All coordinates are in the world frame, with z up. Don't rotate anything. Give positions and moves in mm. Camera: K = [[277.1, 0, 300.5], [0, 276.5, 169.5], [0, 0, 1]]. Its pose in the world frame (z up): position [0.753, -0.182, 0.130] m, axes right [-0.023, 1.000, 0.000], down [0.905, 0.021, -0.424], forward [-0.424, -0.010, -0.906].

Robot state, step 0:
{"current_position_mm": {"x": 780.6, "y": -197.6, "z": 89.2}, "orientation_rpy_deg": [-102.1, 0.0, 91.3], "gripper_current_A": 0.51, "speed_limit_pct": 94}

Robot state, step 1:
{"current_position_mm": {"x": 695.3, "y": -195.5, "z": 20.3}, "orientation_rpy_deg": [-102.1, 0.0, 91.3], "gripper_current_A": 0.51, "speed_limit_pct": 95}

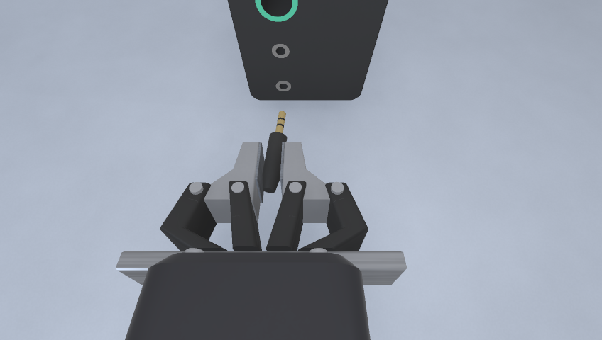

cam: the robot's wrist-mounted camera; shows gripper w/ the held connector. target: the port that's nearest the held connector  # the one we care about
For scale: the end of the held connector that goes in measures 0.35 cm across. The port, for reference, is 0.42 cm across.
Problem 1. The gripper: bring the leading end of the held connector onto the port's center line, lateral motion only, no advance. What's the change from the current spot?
{"x": 0.0, "y": 0.0, "z": 0.0}
